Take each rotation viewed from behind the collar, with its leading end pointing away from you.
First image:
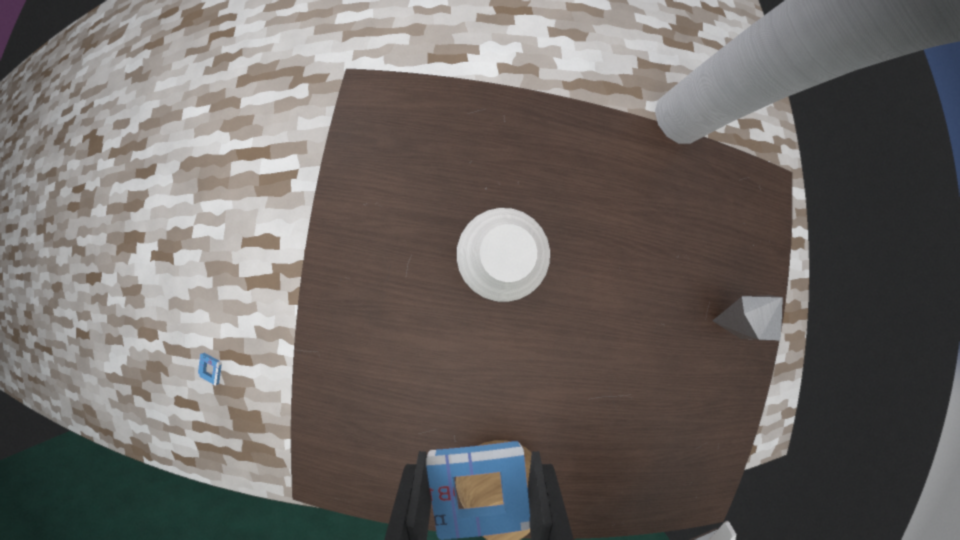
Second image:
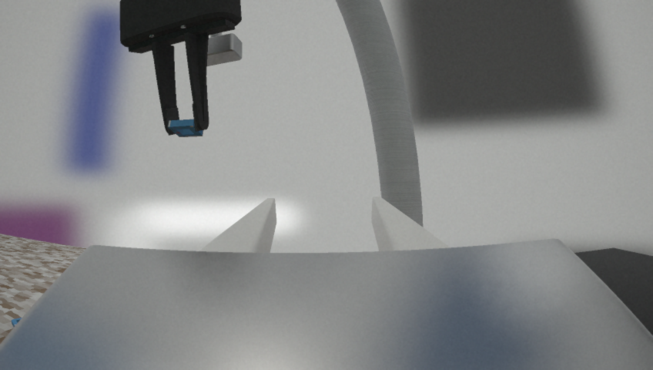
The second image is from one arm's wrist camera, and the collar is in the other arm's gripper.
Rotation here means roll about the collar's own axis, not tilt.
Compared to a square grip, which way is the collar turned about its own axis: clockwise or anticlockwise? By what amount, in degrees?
6° anticlockwise

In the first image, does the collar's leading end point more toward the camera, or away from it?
away

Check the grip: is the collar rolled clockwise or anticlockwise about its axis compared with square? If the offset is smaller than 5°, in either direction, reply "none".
anticlockwise
